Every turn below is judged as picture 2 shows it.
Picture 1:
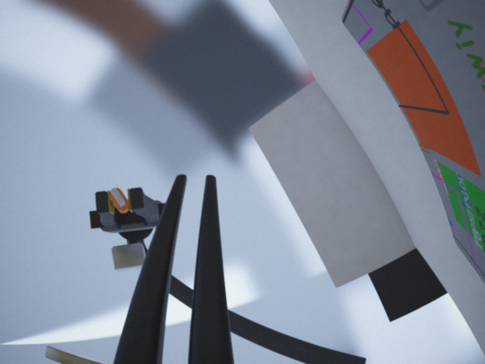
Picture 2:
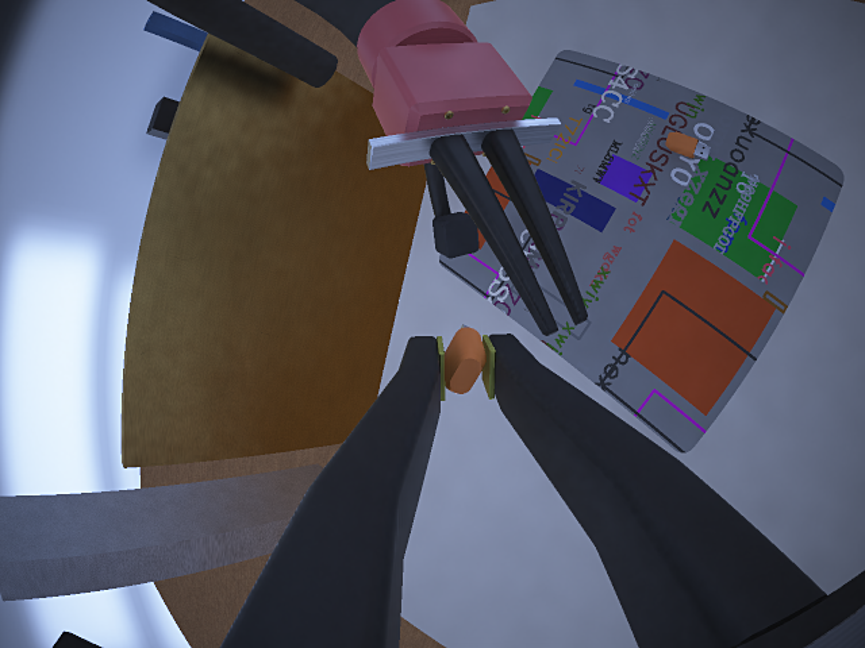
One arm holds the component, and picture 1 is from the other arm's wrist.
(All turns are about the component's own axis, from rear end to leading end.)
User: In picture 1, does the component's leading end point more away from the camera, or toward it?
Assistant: Toward
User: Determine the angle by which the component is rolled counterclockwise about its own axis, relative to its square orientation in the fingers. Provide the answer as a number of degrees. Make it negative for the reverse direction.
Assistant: -29
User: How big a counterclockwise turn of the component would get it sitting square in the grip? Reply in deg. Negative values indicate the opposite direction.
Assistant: +29
